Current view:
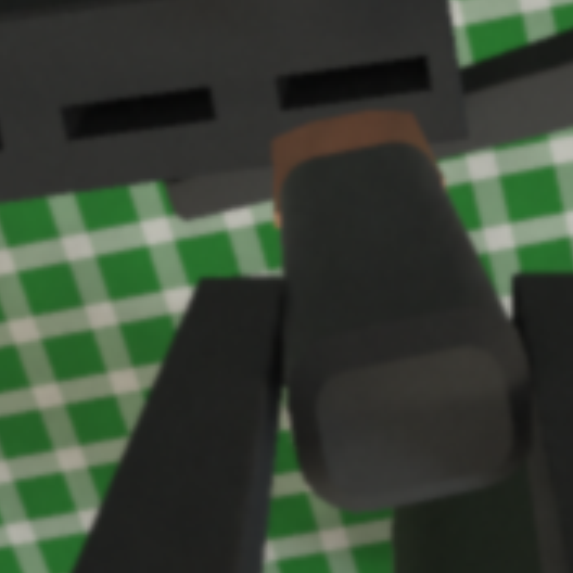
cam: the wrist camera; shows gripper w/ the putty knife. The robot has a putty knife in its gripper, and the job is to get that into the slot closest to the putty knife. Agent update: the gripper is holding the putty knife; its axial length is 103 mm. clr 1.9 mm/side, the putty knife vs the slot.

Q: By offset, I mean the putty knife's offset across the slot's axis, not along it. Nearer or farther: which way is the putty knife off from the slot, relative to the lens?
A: Farther
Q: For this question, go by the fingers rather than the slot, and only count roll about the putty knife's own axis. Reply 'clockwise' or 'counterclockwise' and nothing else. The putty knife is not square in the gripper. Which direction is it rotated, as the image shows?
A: counterclockwise
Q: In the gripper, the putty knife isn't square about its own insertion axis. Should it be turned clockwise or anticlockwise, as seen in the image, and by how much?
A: clockwise, 10°
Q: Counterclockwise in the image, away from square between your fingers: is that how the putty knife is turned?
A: Yes
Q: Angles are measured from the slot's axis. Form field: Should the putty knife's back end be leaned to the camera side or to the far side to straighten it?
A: The back end should be leaned 8° to the far side.
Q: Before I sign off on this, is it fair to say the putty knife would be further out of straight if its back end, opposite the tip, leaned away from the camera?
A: No
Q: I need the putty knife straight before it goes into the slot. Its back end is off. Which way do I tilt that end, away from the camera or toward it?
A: Away from the camera.
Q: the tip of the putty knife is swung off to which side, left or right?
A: left
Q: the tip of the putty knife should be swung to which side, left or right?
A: right
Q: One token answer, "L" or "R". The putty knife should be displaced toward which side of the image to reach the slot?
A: R
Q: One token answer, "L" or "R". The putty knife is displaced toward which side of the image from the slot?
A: L
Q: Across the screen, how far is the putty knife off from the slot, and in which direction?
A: 1.3 mm to the left
